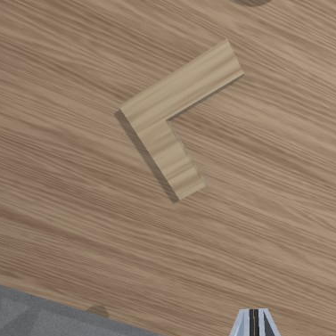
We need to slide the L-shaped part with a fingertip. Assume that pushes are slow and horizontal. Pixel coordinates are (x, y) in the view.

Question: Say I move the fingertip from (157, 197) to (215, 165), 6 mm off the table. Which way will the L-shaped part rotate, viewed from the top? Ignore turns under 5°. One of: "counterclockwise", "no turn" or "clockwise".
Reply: counterclockwise

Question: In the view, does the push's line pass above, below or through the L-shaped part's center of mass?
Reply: Below it

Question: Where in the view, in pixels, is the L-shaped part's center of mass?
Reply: (178, 119)

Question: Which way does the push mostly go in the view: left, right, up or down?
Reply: right
